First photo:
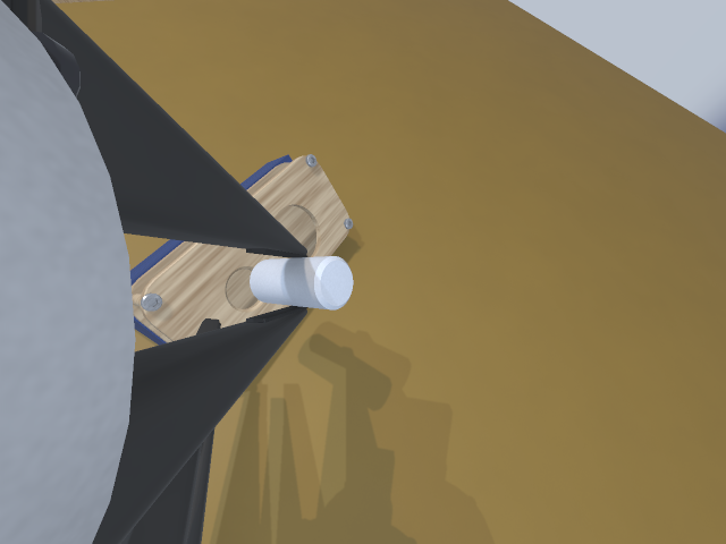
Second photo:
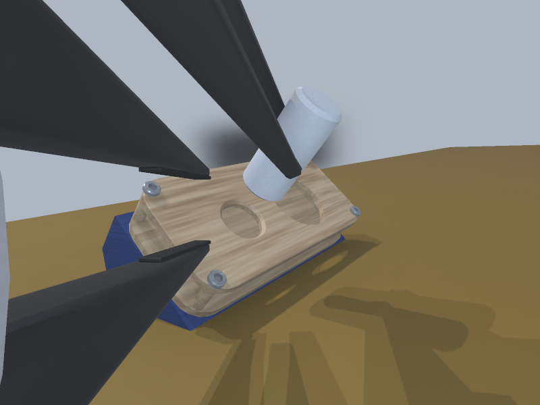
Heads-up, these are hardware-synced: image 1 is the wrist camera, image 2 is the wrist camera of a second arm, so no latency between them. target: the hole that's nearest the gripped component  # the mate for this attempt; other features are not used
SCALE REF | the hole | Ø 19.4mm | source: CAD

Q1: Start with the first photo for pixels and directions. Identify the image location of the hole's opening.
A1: x=247, y=289
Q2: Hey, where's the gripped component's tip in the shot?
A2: x=267, y=281
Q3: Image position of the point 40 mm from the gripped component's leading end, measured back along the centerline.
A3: x=330, y=282
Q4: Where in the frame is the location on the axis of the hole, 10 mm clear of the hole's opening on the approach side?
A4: x=259, y=289
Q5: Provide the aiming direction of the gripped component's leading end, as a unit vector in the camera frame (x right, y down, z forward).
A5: [-0.76, 0.00, 0.65]
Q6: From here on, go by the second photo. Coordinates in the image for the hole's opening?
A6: x=243, y=218
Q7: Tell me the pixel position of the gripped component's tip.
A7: x=262, y=186
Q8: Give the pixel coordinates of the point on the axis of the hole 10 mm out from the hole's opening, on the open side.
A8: x=254, y=203
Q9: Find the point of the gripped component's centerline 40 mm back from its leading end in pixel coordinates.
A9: x=315, y=108
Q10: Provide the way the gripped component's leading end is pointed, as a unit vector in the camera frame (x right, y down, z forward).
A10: [-0.49, 0.66, 0.56]
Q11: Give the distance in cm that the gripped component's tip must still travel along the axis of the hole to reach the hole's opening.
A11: 1.7 cm
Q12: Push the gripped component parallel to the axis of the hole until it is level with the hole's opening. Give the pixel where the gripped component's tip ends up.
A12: x=244, y=212
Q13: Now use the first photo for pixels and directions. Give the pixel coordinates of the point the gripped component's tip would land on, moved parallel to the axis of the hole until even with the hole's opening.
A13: x=248, y=280
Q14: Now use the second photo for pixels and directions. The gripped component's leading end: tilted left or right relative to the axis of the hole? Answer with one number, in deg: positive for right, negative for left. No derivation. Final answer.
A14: 0
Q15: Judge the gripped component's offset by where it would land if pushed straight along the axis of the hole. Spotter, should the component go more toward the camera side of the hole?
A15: Yes
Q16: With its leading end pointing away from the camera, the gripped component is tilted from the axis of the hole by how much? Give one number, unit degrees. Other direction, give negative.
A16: 0
